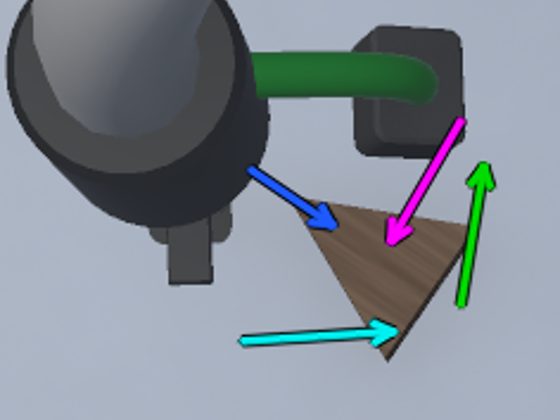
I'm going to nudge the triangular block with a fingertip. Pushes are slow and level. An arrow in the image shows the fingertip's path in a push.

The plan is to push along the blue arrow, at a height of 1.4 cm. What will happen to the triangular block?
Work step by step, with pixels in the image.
The push goes from [251, 170] to [332, 225].
In the image, it goes mostly right.
The center of mass is at [384, 263].
The push's line passes through the center of mass.
Pushing right, through the center of mass, slides it with almost no turn.
Answer: It slides along with almost no turn.
